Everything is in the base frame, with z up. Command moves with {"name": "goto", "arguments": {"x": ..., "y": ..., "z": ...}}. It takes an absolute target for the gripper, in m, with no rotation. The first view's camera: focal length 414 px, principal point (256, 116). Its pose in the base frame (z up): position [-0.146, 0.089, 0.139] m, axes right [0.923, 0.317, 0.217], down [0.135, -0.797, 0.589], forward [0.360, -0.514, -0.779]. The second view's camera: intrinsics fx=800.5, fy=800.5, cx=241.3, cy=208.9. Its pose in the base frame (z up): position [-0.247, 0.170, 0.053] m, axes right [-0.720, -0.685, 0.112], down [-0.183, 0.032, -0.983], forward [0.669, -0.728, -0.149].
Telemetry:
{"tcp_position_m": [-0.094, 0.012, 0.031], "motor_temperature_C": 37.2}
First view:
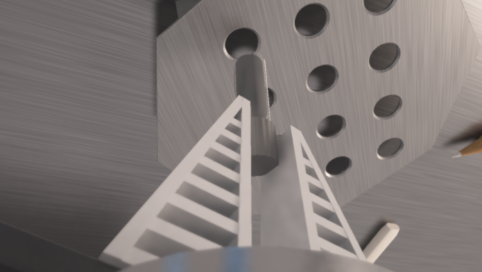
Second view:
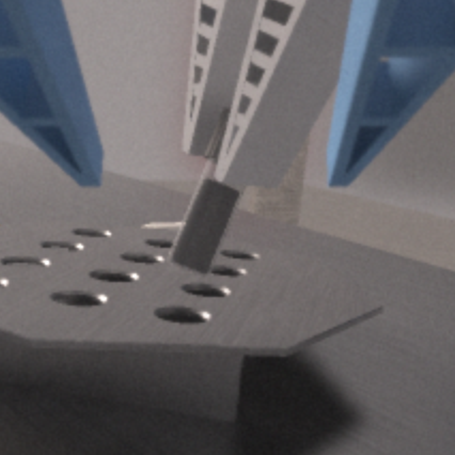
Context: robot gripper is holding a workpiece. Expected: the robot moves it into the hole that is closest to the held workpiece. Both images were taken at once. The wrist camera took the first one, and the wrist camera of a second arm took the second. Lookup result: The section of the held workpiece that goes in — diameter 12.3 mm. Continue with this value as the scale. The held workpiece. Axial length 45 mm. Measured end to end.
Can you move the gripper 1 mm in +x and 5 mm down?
{"name": "goto", "arguments": {"x": -0.093, "y": 0.012, "z": 0.026}}

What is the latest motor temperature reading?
37.2 C

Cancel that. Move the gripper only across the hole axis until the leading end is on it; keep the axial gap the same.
{"name": "goto", "arguments": {"x": -0.094, "y": 0.012, "z": 0.031}}
